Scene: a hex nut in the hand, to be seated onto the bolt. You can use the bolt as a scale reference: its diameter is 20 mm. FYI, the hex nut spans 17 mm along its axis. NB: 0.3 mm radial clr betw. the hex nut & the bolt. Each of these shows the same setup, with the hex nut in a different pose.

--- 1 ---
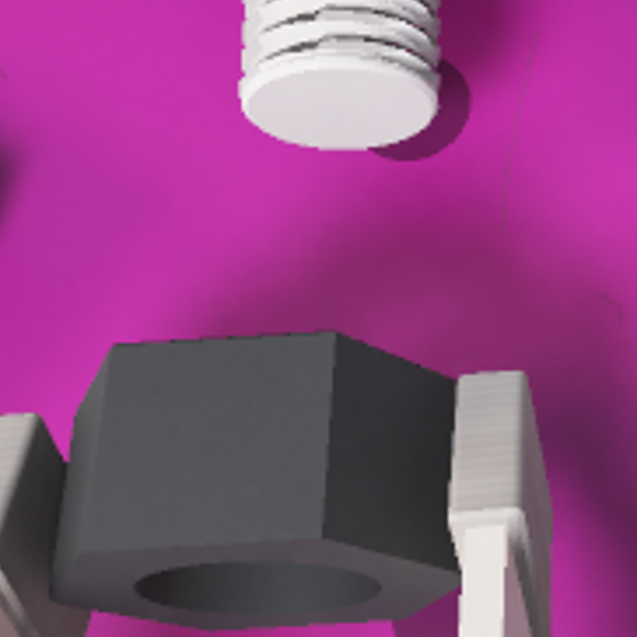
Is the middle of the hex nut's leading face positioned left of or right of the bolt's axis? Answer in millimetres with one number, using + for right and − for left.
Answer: -5.3
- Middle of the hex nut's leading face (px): [276, 398]
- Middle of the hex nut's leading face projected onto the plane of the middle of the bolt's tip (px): [286, 116]
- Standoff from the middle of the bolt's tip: 28.8 mm

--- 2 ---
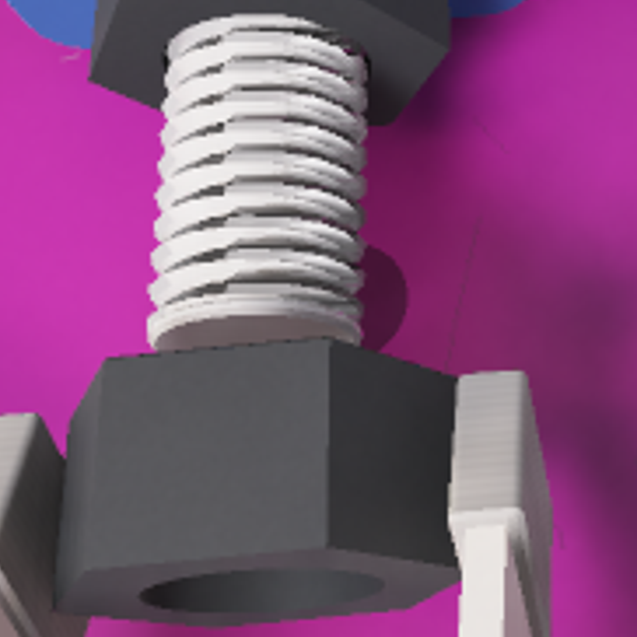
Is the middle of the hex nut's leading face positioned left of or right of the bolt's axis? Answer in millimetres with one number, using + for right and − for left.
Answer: 1.5
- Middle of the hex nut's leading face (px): [271, 399]
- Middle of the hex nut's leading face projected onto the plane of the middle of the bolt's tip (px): [273, 341]
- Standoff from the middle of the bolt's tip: 5.5 mm
